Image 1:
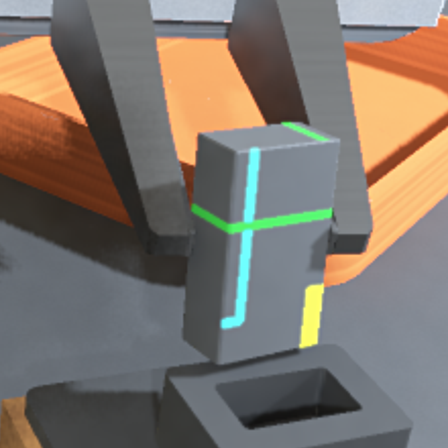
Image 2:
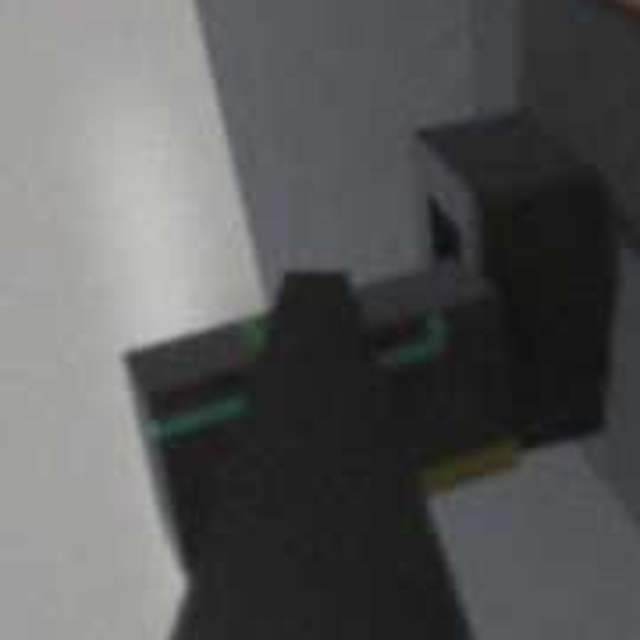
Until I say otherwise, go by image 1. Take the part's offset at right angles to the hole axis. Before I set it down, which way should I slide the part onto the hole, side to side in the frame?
Right
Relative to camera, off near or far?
Far
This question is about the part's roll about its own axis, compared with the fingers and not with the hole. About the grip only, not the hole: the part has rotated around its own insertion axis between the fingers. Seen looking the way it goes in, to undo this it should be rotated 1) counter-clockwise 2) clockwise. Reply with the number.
2
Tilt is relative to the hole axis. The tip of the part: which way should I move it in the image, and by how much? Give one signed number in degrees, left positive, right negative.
4.7°
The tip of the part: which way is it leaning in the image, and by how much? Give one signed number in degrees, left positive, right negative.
-4.7°
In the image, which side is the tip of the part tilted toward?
Right
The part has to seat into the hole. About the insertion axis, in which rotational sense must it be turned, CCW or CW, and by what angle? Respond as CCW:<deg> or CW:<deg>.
CW:6.2
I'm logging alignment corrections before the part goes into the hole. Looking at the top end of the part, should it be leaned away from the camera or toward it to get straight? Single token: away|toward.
toward
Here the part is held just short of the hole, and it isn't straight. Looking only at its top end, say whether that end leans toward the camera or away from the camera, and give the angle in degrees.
Away from the camera, 6.3°
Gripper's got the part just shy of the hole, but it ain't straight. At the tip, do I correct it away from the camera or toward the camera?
Away
